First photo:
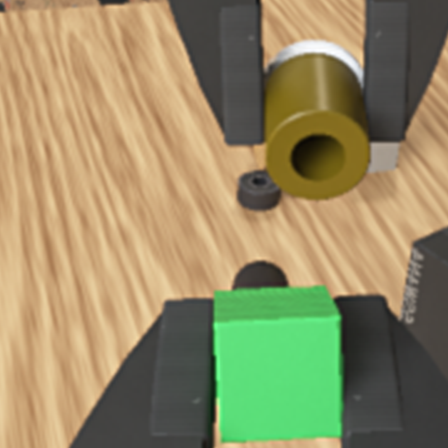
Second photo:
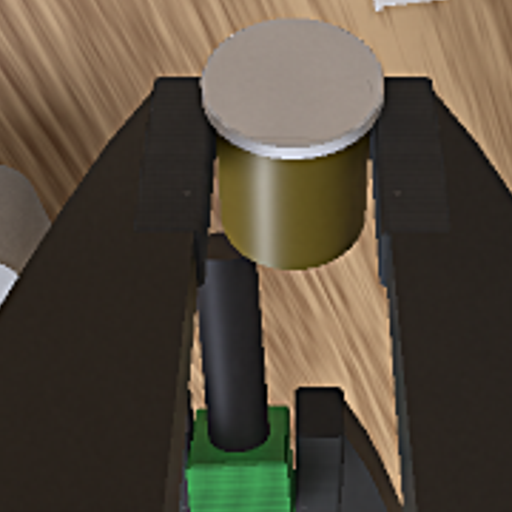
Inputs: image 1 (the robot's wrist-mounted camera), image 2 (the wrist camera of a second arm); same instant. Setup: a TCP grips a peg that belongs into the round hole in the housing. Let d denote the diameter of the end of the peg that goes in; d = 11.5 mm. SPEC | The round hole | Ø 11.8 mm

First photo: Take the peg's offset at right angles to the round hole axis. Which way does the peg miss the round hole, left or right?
left

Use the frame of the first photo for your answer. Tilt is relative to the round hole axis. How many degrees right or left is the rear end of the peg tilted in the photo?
4° right.

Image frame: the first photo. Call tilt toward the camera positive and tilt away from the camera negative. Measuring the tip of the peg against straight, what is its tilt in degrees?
-26°

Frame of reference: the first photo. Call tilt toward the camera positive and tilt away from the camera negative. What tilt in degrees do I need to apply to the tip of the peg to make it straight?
+26°

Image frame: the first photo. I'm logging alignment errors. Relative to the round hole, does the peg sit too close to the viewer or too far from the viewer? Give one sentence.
It sits too far from the viewer.
